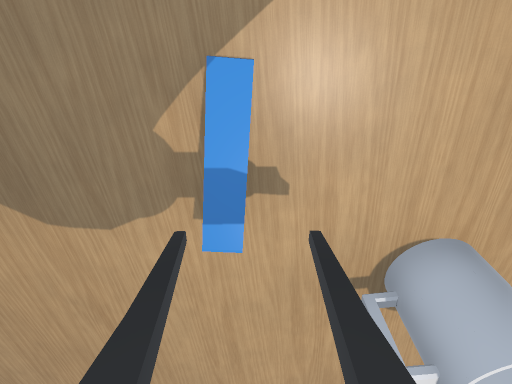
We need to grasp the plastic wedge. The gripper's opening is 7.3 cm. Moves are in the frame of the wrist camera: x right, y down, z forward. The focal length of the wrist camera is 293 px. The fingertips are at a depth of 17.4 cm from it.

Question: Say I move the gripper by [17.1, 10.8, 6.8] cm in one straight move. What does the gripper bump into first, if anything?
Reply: The mug

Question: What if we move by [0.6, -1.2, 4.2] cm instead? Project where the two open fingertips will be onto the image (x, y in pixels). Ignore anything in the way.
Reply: [207, 210] and [306, 210]

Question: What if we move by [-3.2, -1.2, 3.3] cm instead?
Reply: [152, 211] and [256, 211]

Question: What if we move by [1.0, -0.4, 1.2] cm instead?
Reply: [206, 226] and [321, 226]

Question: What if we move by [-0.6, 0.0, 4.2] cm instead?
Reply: [191, 227] and [290, 226]
